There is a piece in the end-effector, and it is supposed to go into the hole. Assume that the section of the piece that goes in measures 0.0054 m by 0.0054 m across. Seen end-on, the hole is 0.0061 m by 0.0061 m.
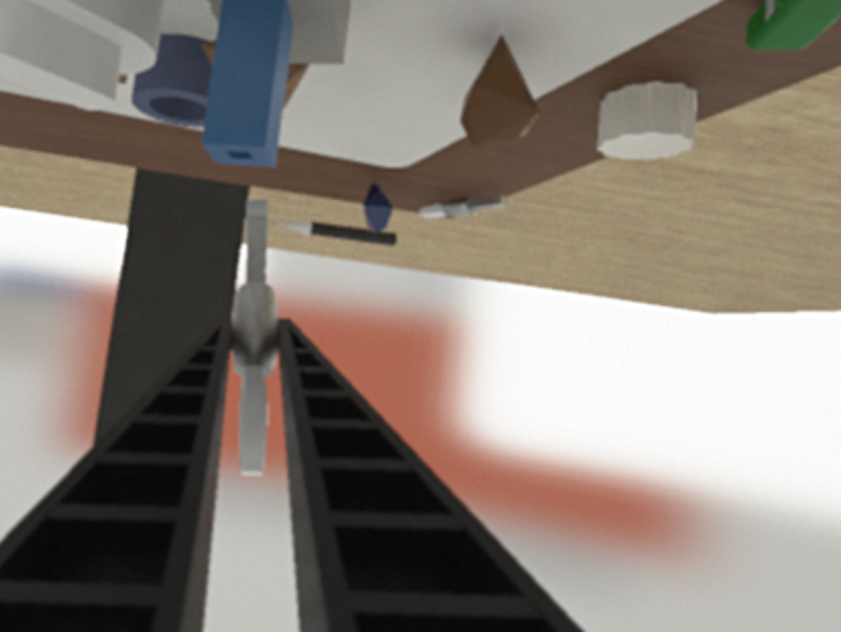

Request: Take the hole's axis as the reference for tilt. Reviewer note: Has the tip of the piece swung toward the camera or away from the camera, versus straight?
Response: The tip has swung 16° away from the camera.
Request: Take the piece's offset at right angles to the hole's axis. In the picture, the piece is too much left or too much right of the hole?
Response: Too much right
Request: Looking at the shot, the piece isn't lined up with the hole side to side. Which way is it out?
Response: Right
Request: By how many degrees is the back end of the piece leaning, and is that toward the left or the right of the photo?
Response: 5°, toward the right.
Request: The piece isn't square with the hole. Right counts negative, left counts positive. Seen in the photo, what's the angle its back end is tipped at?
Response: -5°
